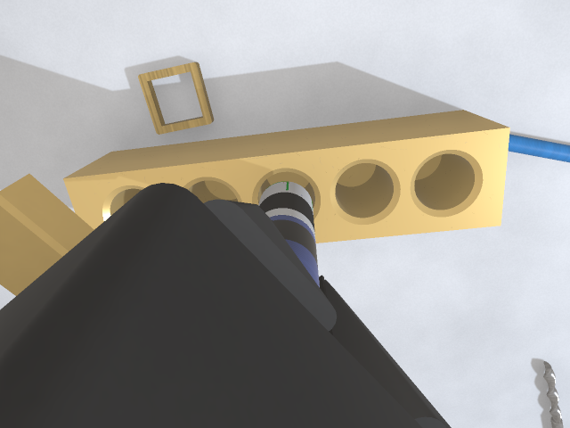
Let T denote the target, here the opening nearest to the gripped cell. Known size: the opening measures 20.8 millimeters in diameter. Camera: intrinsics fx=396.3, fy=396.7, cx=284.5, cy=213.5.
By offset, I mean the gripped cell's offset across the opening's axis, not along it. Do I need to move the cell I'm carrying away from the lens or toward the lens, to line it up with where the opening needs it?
I need to move it away from the lens.
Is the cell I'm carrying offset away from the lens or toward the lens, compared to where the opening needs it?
It's offset toward the lens.
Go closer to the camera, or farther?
Farther.
